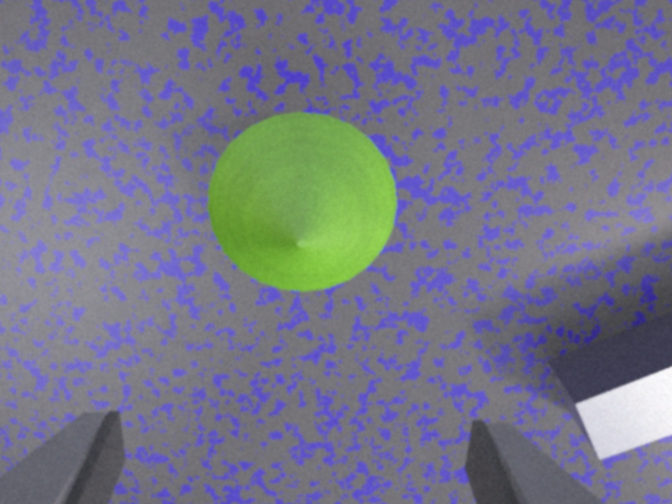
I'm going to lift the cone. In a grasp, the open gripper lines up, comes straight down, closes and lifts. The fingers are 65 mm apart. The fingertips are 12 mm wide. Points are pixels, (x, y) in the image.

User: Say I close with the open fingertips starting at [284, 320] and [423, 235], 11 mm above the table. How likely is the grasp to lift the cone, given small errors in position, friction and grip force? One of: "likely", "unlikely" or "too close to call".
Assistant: unlikely
